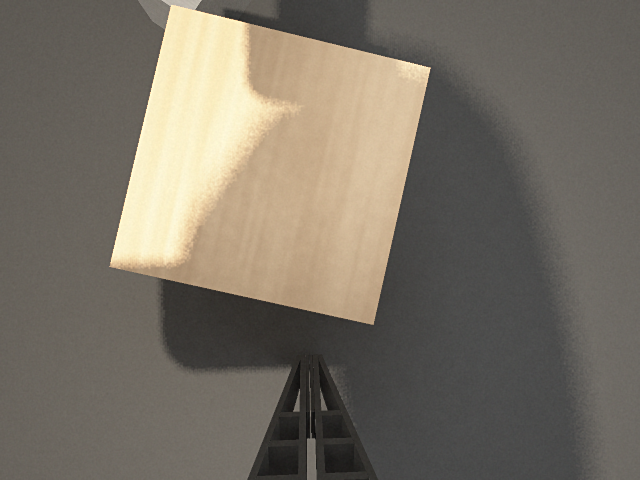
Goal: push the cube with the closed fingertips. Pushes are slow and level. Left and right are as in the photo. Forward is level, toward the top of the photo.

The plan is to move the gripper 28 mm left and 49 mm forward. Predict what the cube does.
It slides, and turns clockwise by about 25° (seen from above).
